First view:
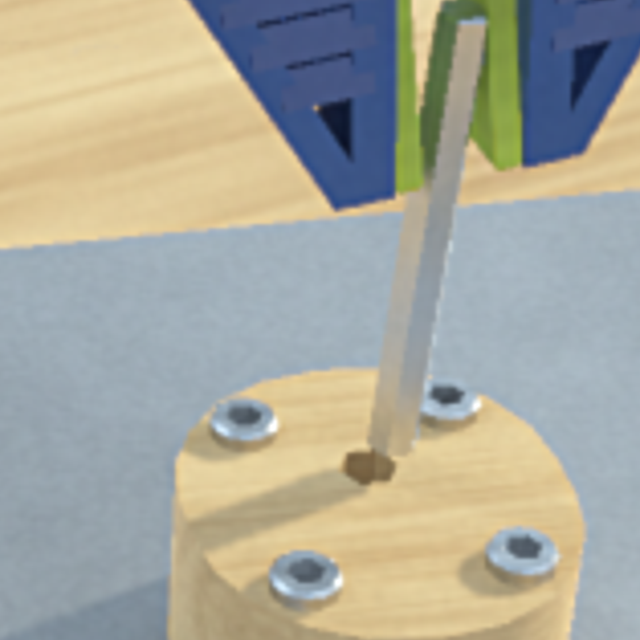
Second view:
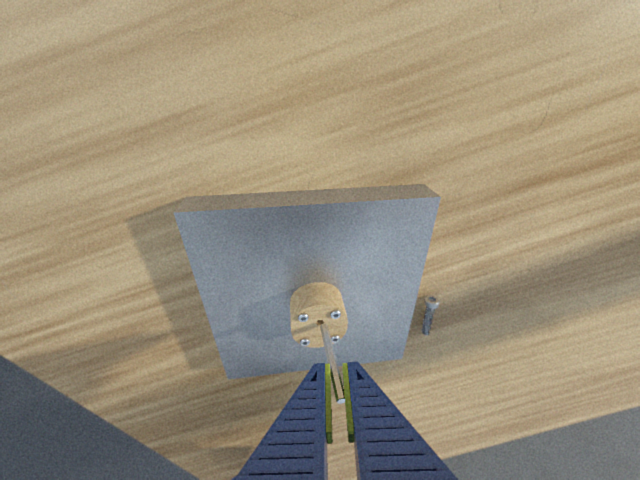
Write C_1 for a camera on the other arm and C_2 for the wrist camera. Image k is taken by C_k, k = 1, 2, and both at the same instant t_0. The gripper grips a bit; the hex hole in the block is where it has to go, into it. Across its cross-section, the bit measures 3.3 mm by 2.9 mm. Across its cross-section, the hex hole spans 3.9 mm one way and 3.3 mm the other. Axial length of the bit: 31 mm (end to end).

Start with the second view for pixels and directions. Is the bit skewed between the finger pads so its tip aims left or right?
Left
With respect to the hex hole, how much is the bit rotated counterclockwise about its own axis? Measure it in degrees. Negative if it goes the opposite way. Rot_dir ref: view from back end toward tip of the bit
2.9
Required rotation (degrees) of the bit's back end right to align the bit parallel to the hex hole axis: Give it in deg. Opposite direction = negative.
-3.0
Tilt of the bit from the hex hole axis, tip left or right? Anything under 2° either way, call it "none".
Left
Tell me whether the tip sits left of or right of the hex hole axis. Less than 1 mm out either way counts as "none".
Right
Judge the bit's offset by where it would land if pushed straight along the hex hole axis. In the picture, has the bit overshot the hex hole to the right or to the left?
It has overshot to the right.
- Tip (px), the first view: x=391, y=444
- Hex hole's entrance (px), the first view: x=368, y=466
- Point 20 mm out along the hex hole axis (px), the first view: x=394, y=200
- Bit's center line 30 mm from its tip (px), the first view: x=461, y=24
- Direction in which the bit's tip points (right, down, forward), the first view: [-0.05, 0.83, 0.55]
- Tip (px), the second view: x=323, y=325
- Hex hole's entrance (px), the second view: x=320, y=322
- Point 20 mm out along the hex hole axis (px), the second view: x=326, y=366
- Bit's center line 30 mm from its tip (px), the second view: x=340, y=398
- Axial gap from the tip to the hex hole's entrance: 2 mm
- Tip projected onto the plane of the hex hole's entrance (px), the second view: x=323, y=322
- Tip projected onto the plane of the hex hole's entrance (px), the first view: x=389, y=465
